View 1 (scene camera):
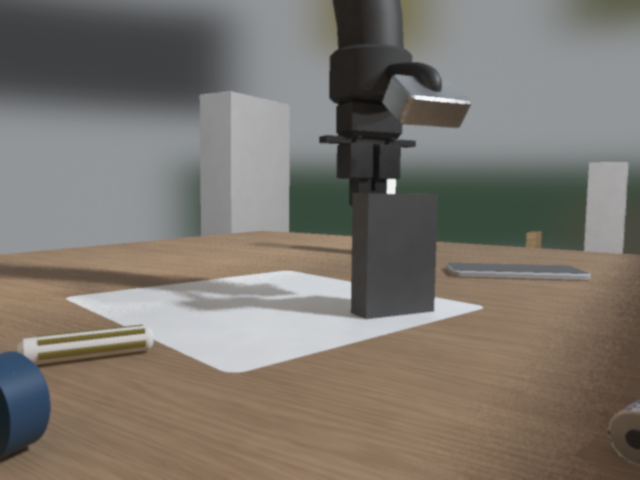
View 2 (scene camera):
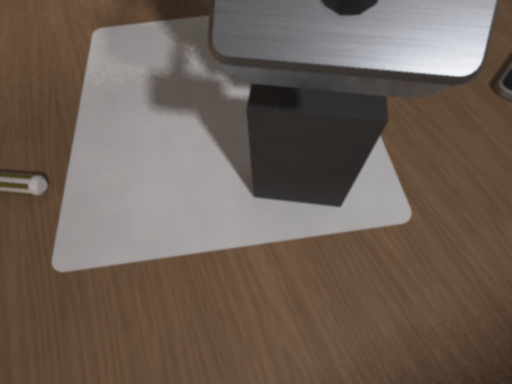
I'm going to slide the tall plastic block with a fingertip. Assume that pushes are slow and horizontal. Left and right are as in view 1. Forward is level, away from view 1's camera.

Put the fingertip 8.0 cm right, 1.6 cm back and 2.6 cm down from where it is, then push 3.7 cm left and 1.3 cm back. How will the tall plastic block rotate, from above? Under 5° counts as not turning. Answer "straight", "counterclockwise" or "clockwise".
straight
